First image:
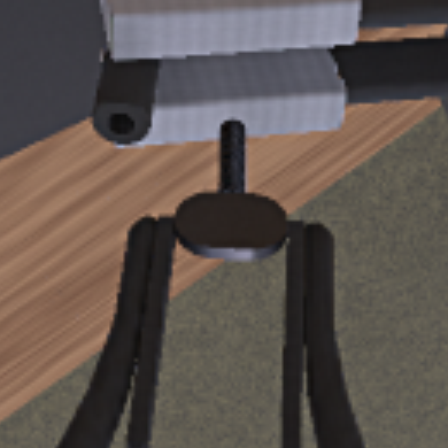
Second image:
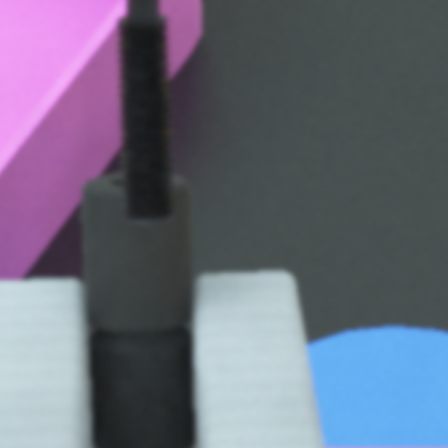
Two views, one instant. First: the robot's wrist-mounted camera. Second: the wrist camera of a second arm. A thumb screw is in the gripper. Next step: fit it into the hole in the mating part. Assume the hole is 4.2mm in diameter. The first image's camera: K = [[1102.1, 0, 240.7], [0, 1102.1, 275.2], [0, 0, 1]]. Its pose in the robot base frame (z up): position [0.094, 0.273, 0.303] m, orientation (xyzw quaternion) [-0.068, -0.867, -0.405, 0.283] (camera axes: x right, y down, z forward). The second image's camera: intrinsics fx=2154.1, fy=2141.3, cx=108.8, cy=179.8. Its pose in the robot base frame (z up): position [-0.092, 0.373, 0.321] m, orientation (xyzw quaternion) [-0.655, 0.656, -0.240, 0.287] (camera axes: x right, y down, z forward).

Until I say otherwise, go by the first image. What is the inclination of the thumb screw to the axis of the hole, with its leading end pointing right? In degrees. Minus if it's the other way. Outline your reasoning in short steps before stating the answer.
Leading end at [232, 128]
20 mm back along its center line: [231, 224]
If it were straight, that would be at [225, 224]
The difference has a component of 5.2 px right
At about 7.31 px/mm, that's 5.2 / 7.31 = 0.7 mm
Its tail end leans asin(0.7 / 20) = 2° that way, so its leading end points left
Final answer: -2
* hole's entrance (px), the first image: [120, 124]
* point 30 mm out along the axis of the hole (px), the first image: [94, 272]
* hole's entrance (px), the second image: [135, 181]
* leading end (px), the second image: [148, 218]
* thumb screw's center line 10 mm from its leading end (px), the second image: [144, 86]
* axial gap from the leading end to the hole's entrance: 0.2 mm
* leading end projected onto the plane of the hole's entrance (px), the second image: [148, 221]
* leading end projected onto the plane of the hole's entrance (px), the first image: [232, 127]
